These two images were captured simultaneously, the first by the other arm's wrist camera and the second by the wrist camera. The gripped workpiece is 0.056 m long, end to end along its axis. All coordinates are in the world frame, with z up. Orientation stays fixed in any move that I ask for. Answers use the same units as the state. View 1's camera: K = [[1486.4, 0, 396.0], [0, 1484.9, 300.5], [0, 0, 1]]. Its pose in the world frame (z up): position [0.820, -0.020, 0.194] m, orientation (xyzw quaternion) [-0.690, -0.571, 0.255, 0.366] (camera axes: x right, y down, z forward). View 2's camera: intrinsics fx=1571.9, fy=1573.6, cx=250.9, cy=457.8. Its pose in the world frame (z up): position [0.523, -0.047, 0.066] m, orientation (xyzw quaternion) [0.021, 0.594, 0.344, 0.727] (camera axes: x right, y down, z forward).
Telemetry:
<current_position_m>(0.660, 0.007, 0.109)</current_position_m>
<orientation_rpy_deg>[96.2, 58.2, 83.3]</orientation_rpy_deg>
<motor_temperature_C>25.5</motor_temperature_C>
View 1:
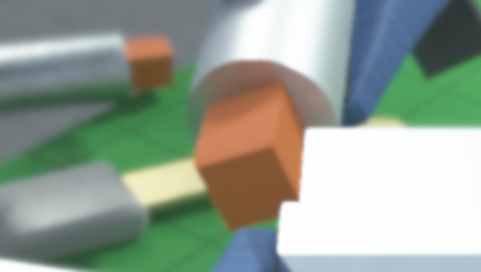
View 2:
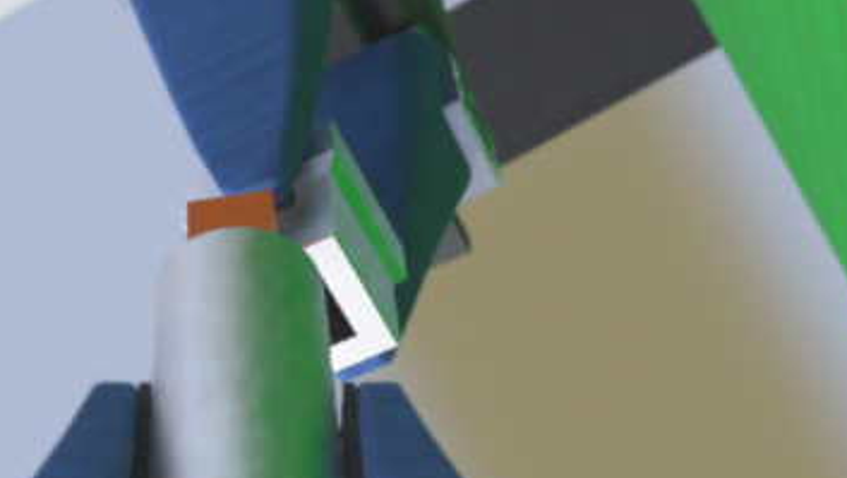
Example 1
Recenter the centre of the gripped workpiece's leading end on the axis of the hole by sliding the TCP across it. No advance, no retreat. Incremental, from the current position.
(0.003, 0.015, 0.001)
